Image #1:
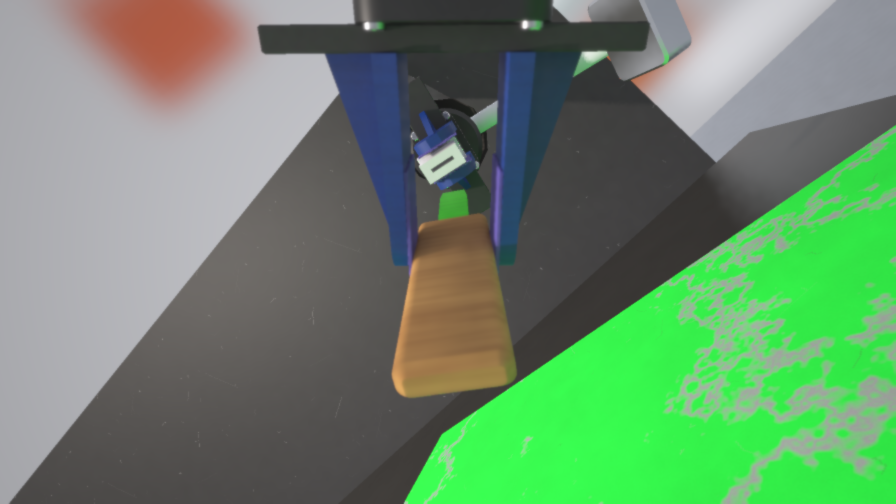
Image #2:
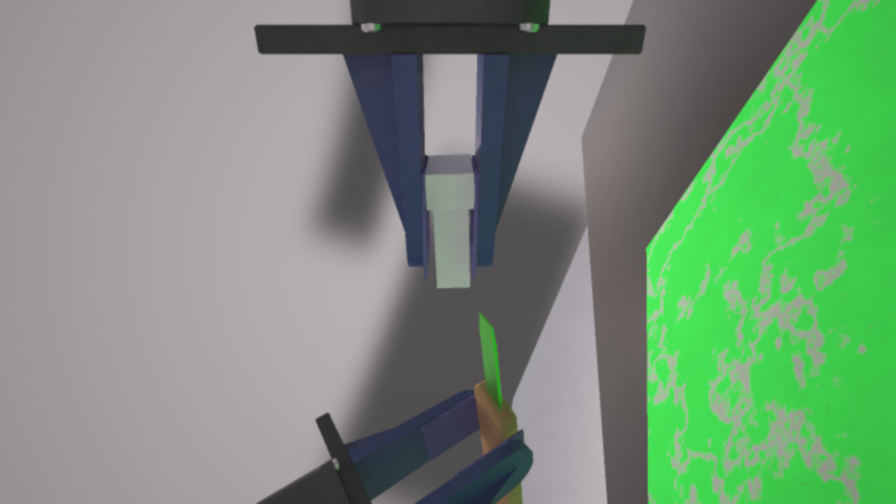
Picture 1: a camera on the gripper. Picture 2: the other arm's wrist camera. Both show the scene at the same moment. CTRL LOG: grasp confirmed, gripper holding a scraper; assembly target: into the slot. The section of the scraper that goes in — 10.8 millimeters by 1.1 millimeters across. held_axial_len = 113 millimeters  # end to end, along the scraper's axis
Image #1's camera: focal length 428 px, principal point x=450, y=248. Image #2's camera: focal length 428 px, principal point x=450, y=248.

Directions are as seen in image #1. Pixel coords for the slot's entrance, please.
x=442, y=164
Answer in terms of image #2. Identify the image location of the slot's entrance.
x=453, y=272
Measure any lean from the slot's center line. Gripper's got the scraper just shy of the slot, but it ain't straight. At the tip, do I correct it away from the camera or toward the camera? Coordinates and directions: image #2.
Away
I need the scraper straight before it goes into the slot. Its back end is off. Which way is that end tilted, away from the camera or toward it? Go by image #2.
Away from the camera.
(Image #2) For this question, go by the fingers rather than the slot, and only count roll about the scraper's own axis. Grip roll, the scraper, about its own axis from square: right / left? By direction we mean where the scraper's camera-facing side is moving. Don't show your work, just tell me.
left
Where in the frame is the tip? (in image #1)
x=453, y=192
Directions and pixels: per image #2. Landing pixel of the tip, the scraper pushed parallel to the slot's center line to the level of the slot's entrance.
x=485, y=269
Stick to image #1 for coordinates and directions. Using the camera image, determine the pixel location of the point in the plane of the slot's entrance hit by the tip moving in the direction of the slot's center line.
x=452, y=184
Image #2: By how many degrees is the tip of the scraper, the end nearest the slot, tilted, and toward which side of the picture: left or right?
5° to the left
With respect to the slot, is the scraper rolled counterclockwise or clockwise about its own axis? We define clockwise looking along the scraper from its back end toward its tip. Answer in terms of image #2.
clockwise
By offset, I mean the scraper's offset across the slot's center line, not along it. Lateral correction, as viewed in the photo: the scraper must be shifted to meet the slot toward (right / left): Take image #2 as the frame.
Left
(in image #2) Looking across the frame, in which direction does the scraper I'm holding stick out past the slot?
To the right.
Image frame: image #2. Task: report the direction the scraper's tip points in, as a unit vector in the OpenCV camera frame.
[-0.12, -0.86, -0.50]
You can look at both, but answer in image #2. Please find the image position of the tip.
x=485, y=319
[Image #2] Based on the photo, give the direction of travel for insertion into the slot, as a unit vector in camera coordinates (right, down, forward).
[-0.04, -0.91, -0.42]
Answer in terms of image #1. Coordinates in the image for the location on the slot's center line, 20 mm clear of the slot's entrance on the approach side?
x=443, y=170
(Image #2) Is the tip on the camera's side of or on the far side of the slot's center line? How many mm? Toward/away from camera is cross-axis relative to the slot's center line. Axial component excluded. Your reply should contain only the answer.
far side, 1.6 mm
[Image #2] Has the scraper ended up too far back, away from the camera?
Yes
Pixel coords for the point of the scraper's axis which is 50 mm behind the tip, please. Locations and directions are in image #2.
x=496, y=418
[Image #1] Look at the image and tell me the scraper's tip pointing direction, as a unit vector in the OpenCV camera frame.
[0.01, -0.43, 0.90]
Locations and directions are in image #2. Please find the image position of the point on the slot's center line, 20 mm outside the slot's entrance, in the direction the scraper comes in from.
x=455, y=325
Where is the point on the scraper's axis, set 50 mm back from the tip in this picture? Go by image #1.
x=453, y=240
